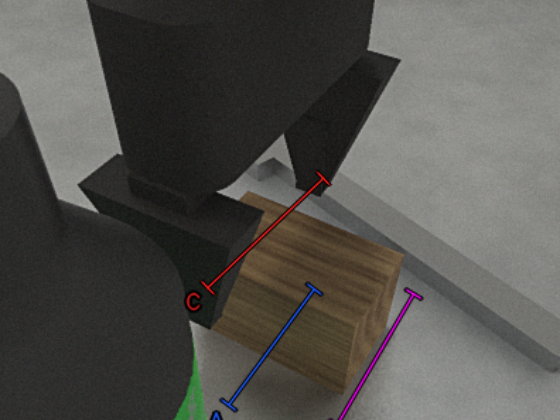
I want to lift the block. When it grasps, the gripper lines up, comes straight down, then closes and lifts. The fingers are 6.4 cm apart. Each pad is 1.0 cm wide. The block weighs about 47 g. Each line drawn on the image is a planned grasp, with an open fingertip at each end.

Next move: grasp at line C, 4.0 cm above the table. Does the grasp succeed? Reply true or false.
false
